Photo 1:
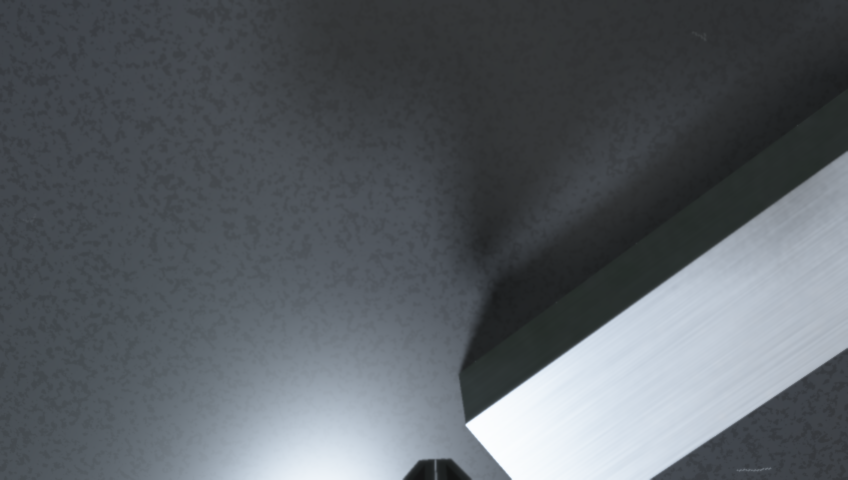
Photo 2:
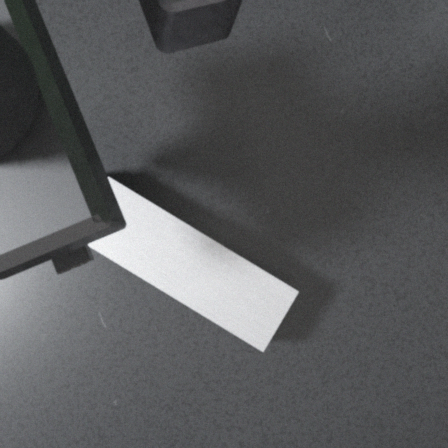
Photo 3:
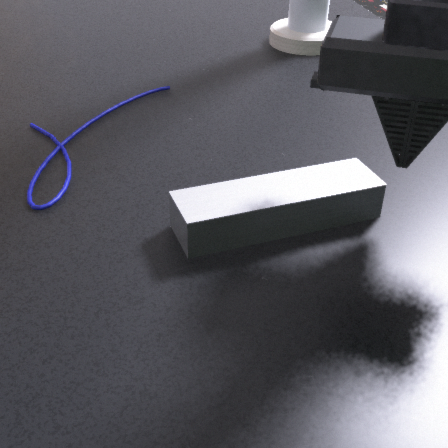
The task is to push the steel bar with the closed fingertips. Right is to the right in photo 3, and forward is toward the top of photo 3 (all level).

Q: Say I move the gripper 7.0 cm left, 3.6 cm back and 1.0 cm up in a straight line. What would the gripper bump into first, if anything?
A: Nothing
